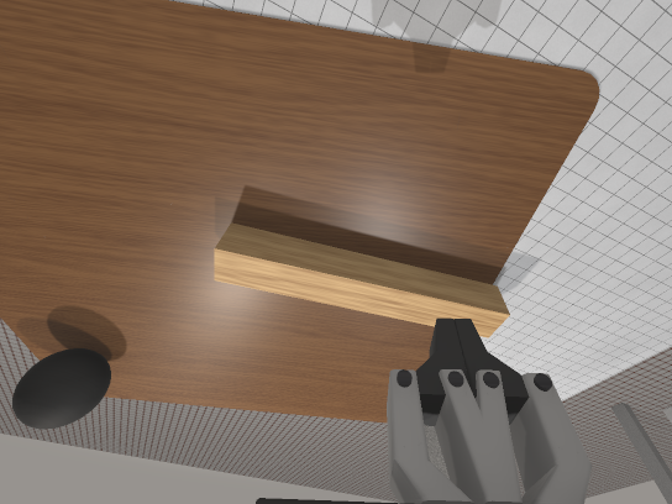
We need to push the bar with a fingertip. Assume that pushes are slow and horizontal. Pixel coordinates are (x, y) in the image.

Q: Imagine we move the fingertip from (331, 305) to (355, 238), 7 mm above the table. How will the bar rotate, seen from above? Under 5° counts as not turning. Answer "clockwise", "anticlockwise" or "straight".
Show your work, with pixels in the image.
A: In the image, it goes mostly up.
The center of mass is at (366, 283). Projected to the push's height, it's at (367, 276).
The push's line passes left of the center of mass.
Pushing up, left of the center of mass, turns it clockwise.
Answer: clockwise
